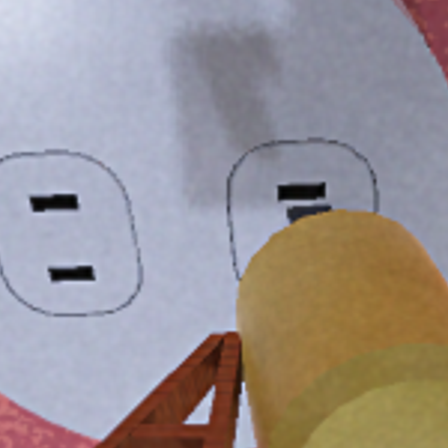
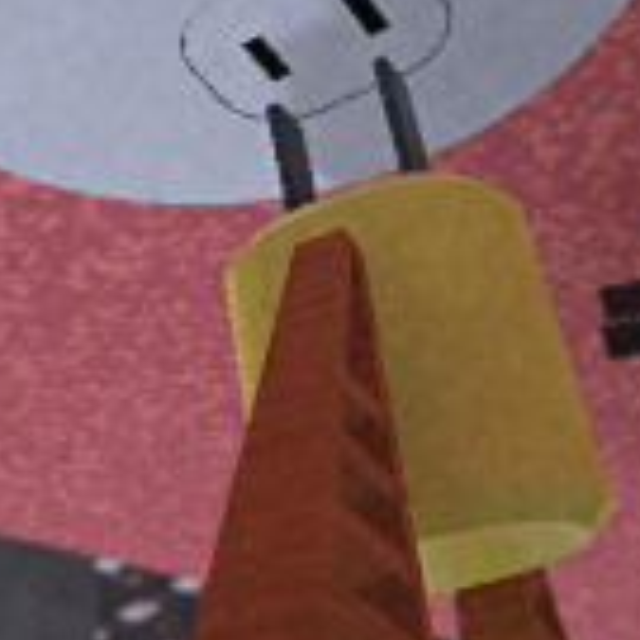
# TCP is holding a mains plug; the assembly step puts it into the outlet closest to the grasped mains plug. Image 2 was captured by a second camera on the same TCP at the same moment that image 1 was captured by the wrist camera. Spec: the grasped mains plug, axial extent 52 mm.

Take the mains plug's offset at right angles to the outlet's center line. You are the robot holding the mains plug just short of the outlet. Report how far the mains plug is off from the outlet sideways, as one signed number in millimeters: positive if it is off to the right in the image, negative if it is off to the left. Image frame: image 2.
+1 mm

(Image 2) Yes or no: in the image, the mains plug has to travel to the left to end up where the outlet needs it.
Yes

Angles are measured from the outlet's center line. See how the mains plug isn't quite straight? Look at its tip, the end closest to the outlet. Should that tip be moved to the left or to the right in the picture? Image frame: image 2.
Right

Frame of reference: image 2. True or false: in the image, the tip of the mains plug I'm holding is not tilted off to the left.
False

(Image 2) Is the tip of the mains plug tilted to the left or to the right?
The tip is tilted to the left.

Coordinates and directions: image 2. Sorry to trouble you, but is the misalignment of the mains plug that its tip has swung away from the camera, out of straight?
No

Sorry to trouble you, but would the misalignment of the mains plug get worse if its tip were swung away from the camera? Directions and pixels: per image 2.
No
